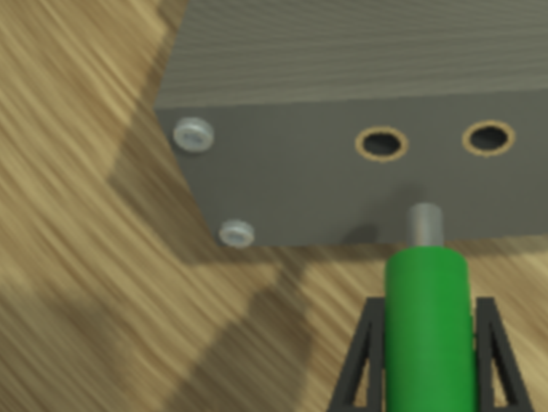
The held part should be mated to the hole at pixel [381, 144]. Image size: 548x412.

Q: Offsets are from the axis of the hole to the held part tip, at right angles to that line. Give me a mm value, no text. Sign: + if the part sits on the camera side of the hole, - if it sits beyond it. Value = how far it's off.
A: -5.4
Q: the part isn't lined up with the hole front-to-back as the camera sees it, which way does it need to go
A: forward, toward the camera
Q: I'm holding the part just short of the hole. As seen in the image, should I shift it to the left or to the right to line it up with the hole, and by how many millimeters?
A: To the left, 6.7 mm
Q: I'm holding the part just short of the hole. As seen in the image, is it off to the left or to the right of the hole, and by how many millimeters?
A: To the right, 6.7 mm
